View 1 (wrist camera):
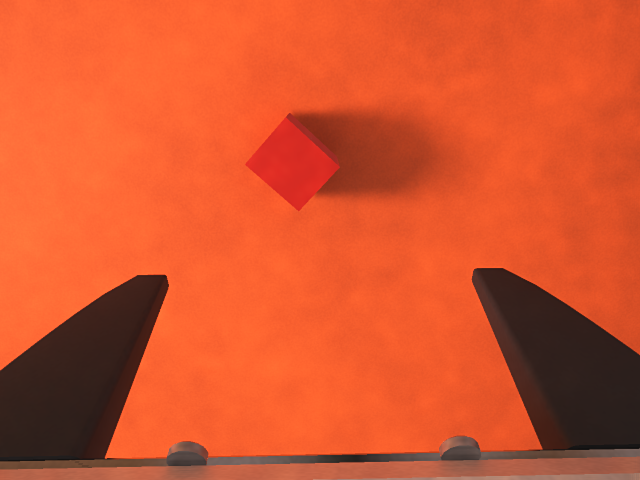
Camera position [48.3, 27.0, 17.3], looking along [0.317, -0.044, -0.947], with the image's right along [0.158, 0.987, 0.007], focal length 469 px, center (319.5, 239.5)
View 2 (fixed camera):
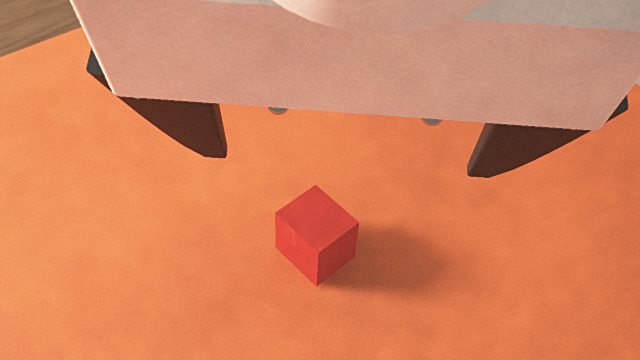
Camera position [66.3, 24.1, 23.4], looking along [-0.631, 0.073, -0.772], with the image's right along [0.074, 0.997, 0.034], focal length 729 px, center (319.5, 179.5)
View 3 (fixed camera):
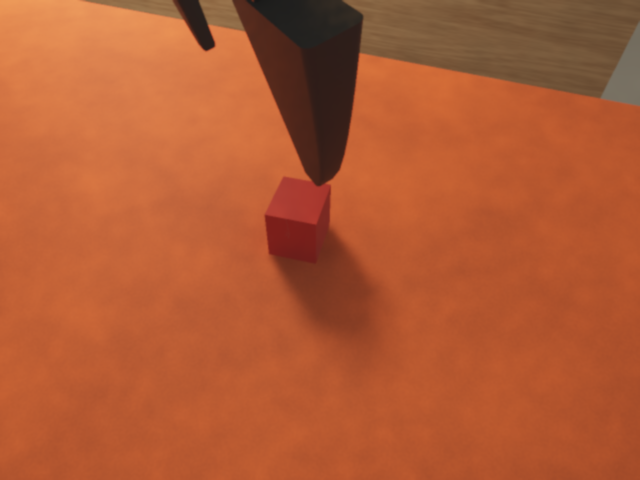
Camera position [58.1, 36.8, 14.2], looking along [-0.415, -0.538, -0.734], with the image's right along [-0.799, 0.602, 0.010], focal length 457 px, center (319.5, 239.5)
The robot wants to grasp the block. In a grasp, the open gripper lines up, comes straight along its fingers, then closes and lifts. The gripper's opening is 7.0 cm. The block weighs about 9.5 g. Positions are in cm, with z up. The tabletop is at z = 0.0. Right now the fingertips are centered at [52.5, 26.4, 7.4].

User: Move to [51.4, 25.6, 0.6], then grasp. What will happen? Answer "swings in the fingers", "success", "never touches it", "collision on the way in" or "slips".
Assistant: slips

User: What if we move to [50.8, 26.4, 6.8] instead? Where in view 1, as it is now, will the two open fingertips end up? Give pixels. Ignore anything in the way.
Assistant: [157, 200] and [460, 194]

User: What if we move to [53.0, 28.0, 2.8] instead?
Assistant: [261, 229] and [476, 225]

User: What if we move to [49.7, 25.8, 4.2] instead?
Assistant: [155, 144] and [409, 139]

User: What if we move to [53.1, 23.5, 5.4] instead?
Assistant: [91, 285] and [344, 280]
